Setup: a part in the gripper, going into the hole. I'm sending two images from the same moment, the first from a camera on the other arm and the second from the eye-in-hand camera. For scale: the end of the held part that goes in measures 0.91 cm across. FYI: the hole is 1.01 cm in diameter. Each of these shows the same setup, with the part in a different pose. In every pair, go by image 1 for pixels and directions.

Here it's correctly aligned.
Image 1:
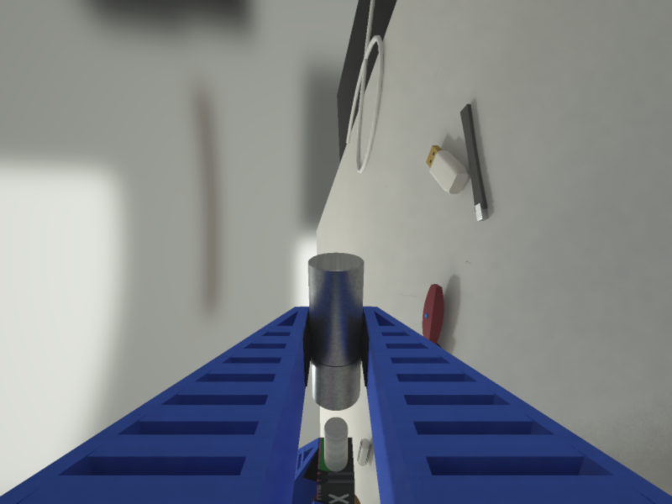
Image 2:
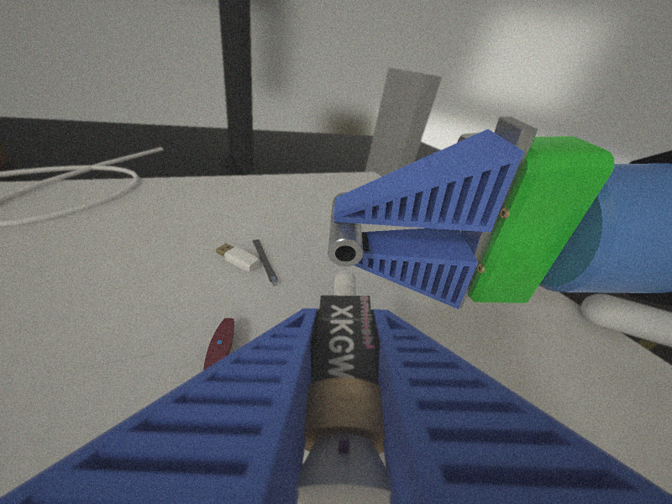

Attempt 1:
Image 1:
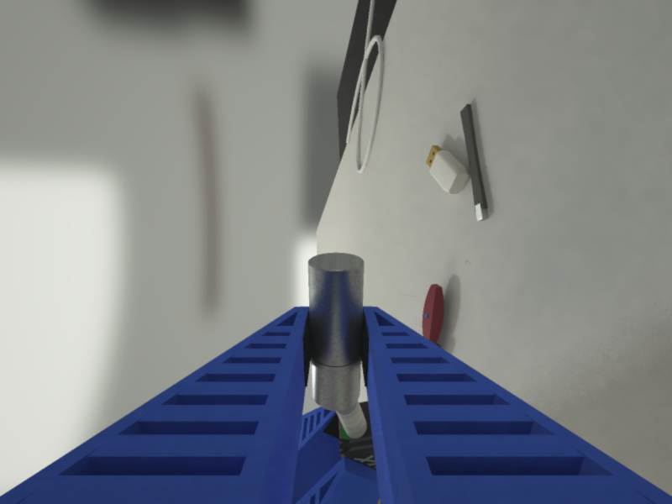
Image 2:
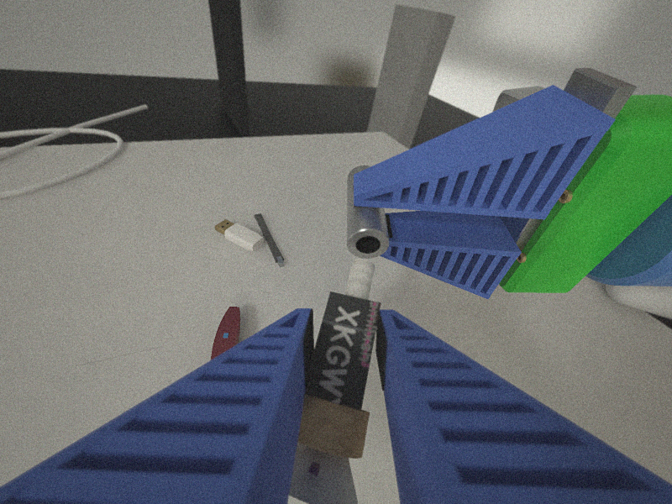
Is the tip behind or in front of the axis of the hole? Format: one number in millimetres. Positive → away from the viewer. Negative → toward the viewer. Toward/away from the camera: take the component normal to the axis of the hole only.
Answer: 1.8
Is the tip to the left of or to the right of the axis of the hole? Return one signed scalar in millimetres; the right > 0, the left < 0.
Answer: 3.6
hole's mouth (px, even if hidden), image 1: (336, 391)

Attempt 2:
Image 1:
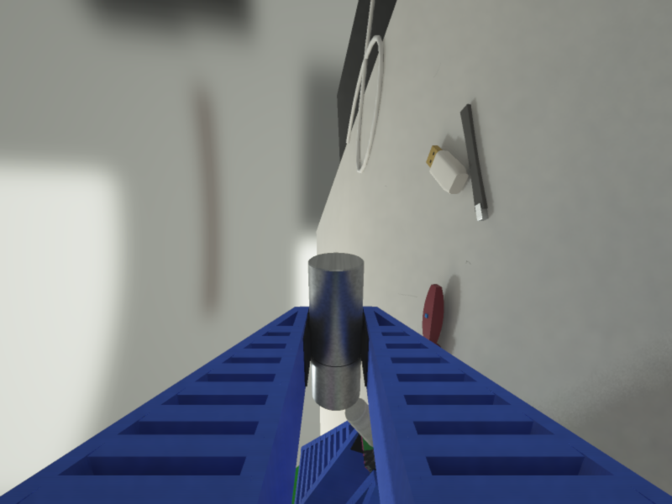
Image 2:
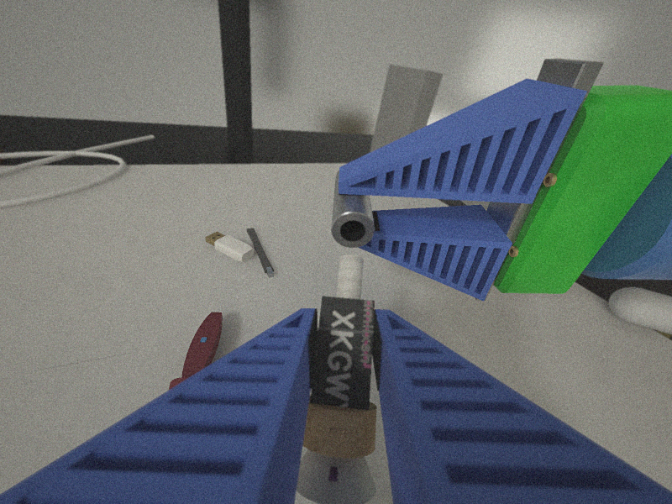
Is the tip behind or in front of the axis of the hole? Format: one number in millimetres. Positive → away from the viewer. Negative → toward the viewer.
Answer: 0.6
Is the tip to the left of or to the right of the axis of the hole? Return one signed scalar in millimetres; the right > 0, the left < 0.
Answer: 6.9
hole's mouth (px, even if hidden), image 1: (336, 391)

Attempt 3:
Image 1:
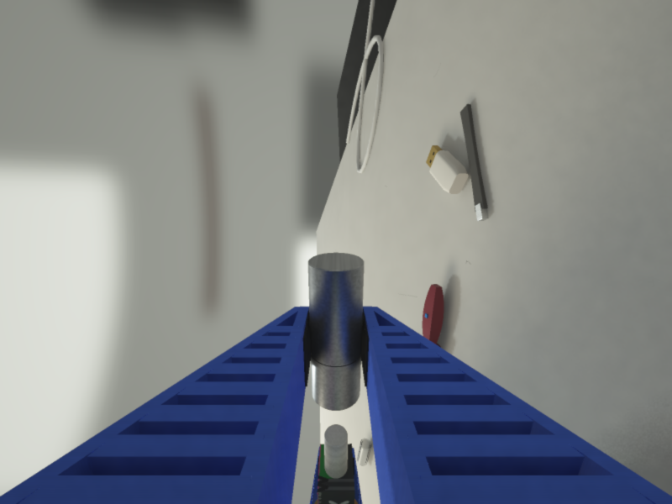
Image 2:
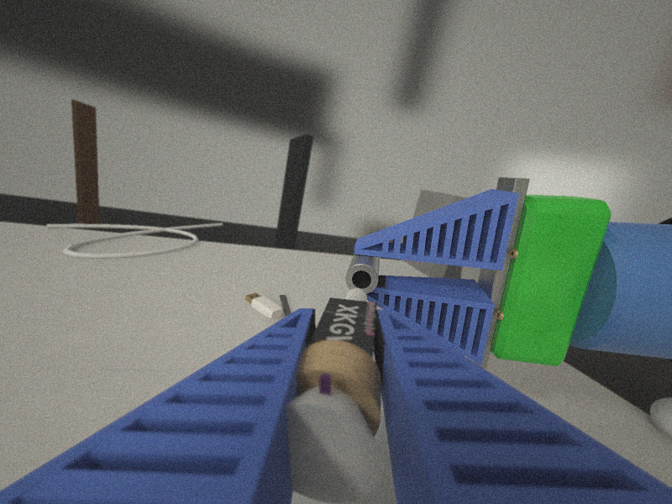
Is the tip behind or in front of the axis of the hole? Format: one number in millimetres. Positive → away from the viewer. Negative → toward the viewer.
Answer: 0.2
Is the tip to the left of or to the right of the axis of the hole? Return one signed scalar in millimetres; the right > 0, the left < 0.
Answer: 0.0
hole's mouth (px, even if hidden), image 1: (336, 391)

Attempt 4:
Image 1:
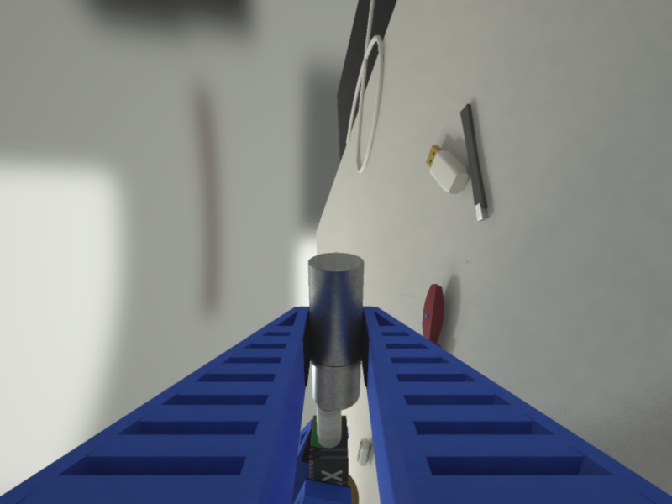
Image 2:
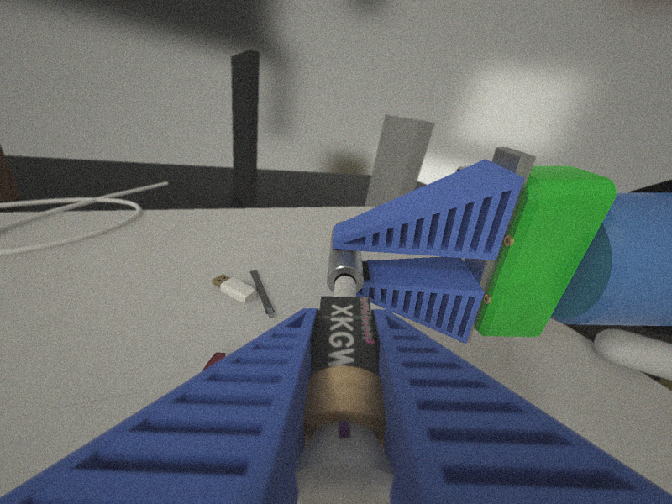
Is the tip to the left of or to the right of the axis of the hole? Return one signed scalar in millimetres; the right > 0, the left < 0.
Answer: -2.6
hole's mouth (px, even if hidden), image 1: (336, 391)

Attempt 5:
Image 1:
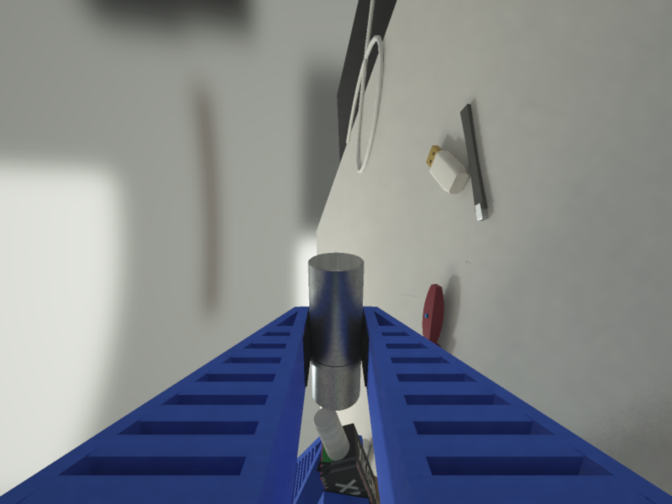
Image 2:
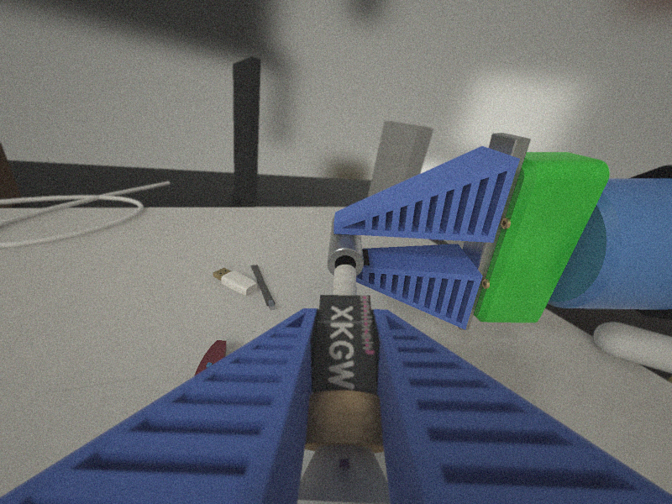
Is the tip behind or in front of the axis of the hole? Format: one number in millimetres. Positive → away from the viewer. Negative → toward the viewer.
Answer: 0.2
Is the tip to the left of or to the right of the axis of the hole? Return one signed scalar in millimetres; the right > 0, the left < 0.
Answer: -4.2
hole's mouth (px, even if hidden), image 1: (336, 391)
